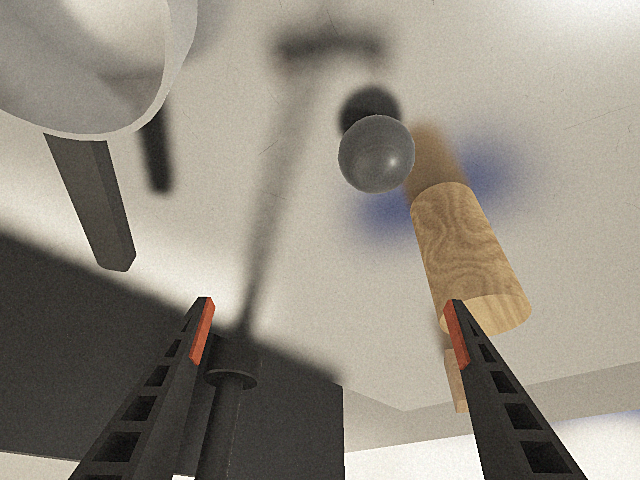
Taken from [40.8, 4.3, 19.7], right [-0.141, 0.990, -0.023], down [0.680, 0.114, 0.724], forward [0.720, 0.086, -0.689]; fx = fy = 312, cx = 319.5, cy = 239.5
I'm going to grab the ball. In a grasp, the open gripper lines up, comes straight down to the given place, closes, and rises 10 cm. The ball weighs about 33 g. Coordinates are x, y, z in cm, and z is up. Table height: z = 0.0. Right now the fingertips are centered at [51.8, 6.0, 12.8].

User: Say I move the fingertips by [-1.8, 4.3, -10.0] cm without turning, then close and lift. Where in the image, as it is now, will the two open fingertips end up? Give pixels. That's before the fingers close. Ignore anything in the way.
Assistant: [325, 150] and [484, 149]

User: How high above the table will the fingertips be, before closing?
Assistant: 2.8 cm

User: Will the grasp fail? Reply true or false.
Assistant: false
